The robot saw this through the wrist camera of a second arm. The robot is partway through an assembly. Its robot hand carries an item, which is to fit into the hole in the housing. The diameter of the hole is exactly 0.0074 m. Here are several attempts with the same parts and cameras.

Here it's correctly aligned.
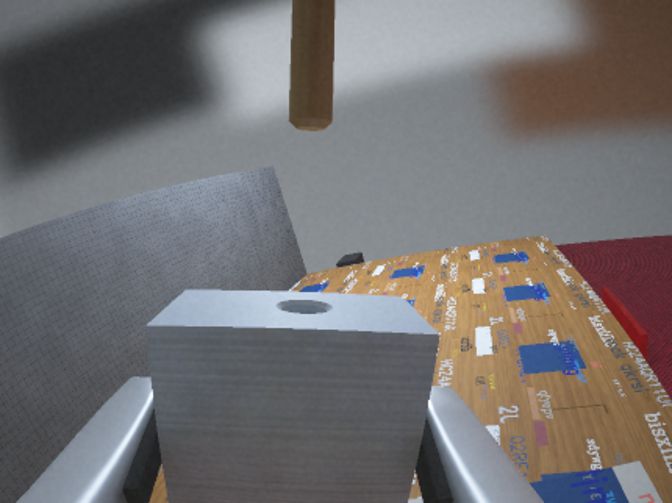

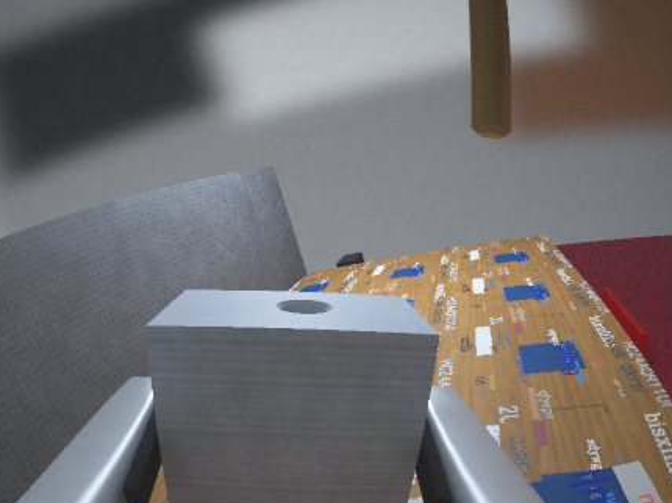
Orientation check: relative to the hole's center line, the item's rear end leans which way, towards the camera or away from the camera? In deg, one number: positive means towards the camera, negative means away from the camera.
-2
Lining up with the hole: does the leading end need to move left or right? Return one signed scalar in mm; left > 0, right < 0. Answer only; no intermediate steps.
27

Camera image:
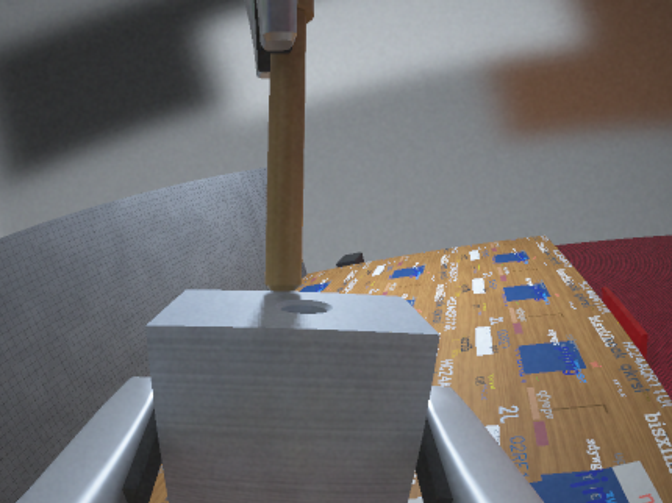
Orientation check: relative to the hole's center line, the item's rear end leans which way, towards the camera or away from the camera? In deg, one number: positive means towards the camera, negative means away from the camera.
-8
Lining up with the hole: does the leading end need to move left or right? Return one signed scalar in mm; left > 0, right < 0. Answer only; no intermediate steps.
-4

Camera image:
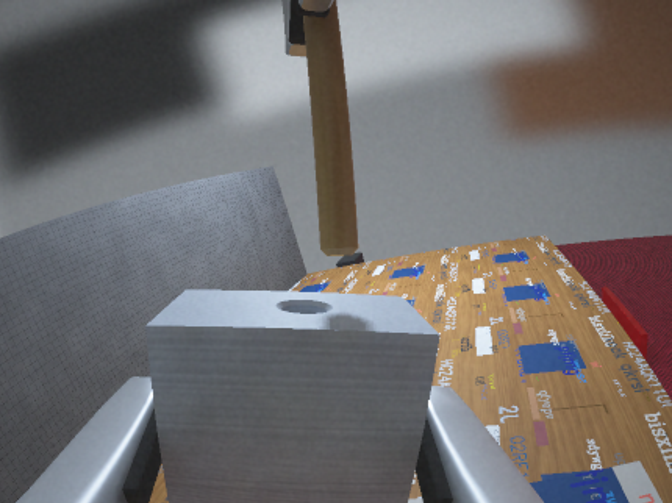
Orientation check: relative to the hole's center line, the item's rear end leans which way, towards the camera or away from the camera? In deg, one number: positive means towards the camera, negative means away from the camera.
-9
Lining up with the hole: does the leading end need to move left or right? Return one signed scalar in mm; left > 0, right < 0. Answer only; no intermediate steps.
5

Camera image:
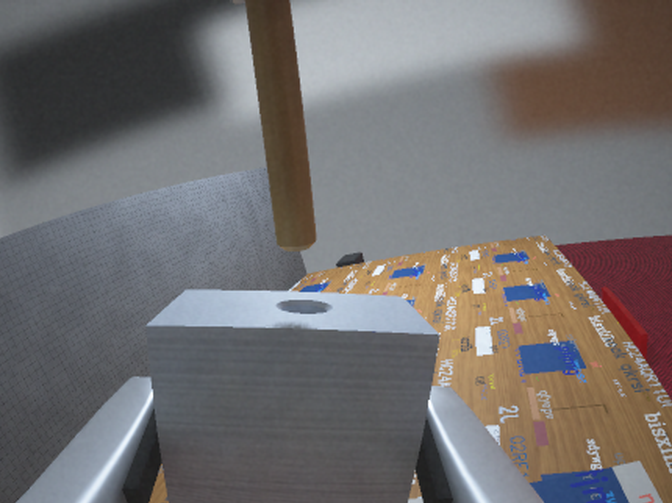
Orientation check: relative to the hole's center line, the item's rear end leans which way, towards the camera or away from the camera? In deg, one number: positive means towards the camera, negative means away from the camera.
10
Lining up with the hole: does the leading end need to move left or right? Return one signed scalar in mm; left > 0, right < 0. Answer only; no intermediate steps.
-1

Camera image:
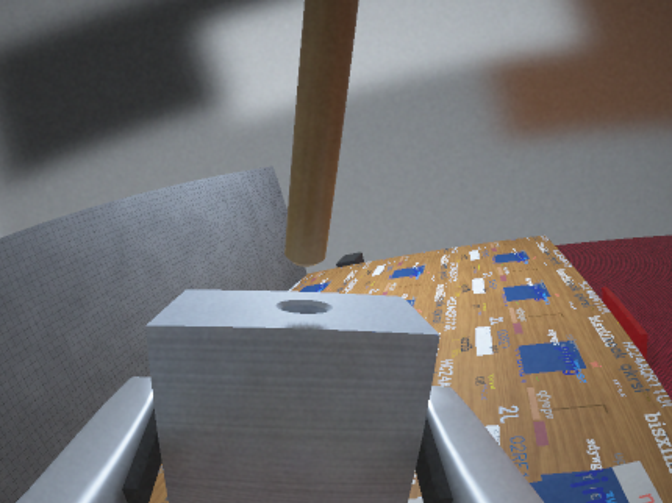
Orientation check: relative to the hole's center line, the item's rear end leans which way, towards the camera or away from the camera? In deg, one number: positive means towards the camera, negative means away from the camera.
24
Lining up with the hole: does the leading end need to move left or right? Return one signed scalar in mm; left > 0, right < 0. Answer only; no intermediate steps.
0

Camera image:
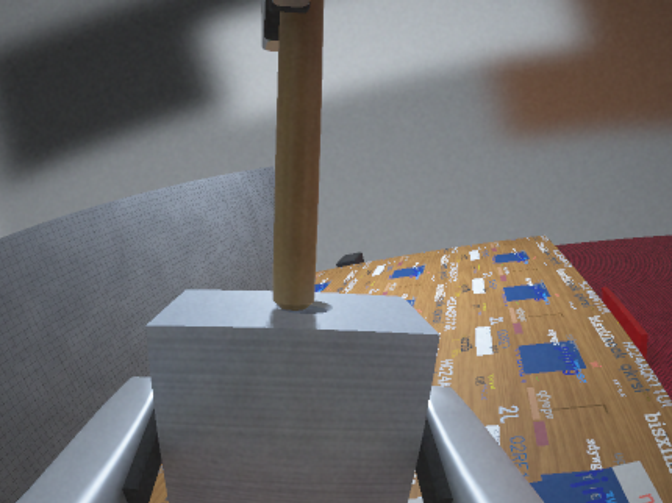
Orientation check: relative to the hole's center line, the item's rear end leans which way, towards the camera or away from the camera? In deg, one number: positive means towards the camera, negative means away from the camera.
0
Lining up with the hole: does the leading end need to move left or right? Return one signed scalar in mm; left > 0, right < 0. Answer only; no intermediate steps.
-2
